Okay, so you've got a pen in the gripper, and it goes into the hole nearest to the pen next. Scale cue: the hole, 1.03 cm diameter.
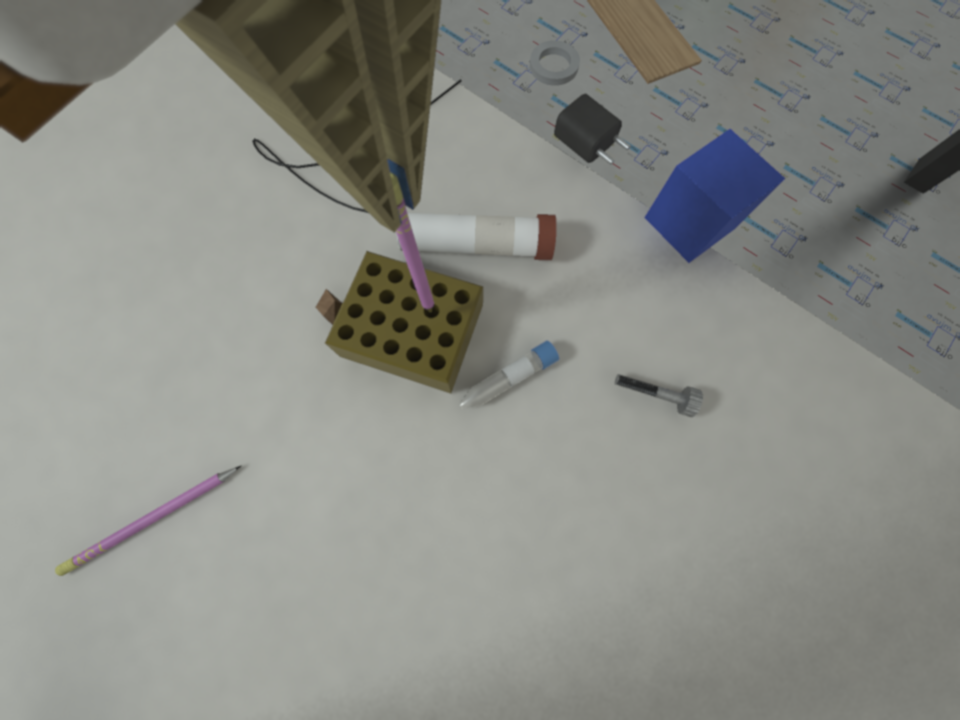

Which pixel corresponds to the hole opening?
(431, 310)
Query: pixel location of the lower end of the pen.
(431, 312)
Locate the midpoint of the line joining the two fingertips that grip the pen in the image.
(400, 212)
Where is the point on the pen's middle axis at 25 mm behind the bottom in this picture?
(425, 295)
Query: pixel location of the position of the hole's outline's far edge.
(429, 303)
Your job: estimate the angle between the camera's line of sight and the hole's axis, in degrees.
23
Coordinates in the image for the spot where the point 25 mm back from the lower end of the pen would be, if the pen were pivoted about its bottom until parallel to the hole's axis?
(426, 296)
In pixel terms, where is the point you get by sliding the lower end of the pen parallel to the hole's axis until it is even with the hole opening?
(432, 318)
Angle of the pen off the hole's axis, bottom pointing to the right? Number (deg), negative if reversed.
1
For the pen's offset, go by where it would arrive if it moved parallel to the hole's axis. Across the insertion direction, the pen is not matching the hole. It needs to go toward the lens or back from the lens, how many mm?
Back from the lens, 5.0 mm.
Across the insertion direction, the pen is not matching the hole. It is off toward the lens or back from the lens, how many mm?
Toward the lens, 5.0 mm.
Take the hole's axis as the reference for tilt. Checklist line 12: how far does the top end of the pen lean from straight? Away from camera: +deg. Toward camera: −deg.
2°
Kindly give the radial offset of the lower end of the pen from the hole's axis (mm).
5.0
